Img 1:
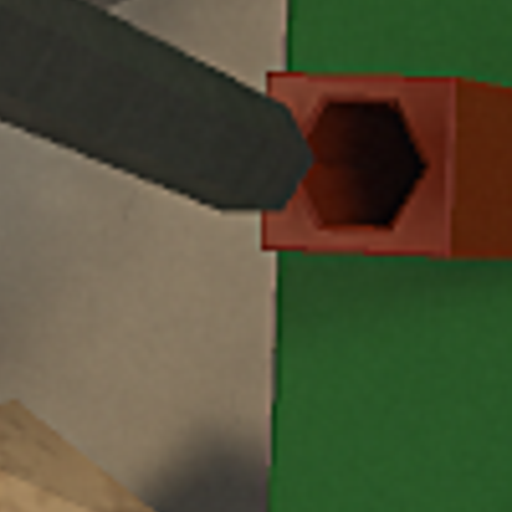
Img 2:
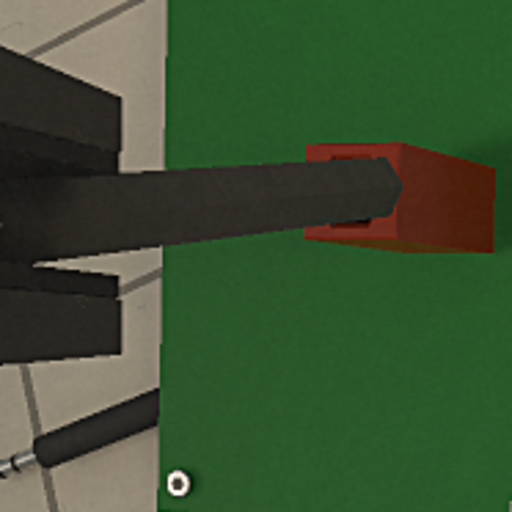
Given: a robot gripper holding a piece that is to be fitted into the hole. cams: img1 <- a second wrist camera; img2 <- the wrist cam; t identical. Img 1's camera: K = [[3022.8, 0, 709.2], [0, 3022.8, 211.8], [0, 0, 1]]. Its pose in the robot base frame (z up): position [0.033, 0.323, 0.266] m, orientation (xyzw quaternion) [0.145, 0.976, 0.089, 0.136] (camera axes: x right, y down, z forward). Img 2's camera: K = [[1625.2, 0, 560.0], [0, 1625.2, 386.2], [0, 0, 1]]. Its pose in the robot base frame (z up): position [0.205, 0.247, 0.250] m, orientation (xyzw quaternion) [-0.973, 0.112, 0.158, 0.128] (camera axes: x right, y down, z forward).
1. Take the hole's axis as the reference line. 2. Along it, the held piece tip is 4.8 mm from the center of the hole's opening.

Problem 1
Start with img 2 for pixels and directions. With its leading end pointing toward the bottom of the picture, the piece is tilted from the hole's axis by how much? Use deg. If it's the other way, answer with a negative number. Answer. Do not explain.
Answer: -7.8
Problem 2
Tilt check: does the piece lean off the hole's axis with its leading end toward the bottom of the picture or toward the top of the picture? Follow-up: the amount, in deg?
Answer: 7.8 deg up
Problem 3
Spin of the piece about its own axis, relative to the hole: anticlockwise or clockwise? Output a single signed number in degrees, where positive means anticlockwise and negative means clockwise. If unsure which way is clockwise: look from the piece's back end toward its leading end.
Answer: +2.0
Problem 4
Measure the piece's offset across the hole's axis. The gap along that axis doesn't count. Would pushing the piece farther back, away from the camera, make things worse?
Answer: No
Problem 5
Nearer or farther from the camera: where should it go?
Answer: farther
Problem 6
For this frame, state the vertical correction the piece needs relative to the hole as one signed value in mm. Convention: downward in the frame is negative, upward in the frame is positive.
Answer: -1 mm
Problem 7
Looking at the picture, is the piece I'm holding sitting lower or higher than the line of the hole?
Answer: higher
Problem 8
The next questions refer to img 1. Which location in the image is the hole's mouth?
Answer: [355, 164]
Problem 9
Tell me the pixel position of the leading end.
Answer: [256, 159]
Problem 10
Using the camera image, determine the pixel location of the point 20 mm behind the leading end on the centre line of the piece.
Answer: [145, 108]
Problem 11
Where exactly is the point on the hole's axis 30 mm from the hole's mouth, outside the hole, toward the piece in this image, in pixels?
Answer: [193, 148]
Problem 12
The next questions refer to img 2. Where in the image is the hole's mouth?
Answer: [350, 191]
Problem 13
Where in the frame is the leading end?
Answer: [373, 187]
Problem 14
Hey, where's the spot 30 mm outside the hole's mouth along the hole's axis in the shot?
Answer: [234, 168]
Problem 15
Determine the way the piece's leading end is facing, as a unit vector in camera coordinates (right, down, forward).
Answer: [0.35, -0.16, 0.92]
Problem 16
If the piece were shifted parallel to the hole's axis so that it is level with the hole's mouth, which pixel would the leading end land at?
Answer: [389, 190]
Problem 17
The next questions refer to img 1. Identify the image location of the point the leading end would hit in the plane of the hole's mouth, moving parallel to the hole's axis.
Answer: [280, 162]
